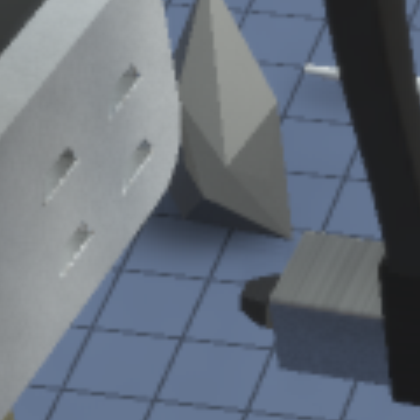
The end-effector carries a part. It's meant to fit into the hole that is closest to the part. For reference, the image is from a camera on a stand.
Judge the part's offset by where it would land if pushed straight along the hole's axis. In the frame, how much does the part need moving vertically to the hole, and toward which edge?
1 mm, toward the top edge
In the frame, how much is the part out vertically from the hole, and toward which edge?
1 mm, toward the bottom edge
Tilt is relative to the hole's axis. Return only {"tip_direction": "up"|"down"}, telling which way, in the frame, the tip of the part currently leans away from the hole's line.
{"tip_direction": "down"}
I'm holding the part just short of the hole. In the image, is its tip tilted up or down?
Down
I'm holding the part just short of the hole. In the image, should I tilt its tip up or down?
Up
